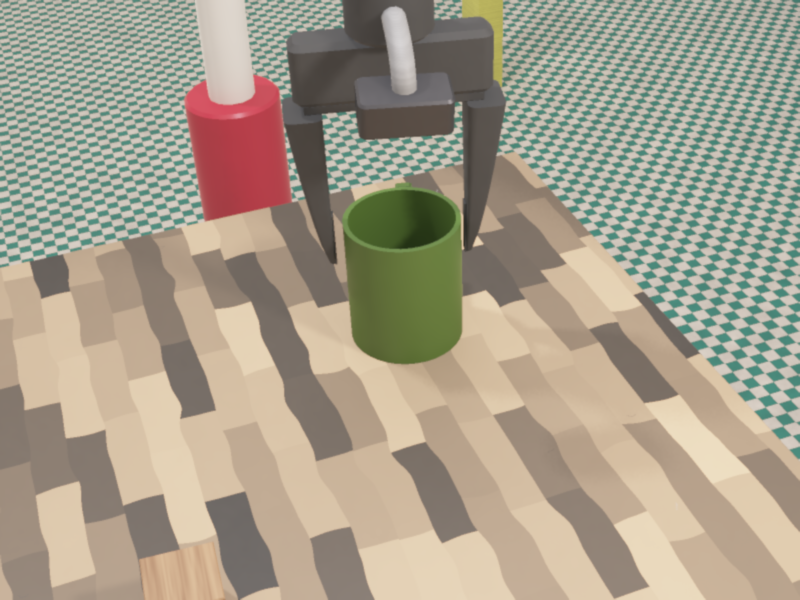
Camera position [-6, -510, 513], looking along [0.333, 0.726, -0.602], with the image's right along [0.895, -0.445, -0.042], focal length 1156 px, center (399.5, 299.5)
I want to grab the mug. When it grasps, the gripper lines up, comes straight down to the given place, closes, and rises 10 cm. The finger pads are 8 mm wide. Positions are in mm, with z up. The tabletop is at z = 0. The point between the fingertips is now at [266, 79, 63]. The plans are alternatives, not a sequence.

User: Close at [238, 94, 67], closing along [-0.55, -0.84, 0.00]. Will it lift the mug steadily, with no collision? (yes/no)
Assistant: no

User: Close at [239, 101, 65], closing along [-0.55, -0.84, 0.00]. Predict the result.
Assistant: It slips out as the fingers close.

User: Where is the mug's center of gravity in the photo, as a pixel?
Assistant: [404, 277]

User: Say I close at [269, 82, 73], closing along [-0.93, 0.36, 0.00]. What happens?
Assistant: It's held firmly, and lifts cleanly.

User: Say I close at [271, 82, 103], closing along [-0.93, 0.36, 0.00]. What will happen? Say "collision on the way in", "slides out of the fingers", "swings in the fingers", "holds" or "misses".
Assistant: misses

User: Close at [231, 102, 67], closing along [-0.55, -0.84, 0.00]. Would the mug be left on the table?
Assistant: Yes

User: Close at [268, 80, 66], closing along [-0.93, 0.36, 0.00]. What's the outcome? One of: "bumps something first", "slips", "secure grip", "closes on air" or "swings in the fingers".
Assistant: secure grip

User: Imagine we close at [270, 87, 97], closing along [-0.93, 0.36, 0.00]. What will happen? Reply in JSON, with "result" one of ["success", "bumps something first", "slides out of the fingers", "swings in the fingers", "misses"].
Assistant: {"result": "misses"}
